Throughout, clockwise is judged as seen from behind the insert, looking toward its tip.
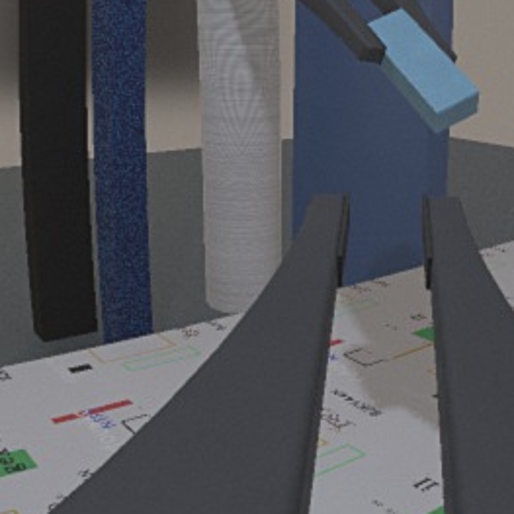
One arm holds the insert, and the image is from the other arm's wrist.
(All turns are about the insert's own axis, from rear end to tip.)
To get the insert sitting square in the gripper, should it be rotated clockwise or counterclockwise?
counterclockwise

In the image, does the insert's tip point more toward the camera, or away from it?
toward

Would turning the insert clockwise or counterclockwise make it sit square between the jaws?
counterclockwise
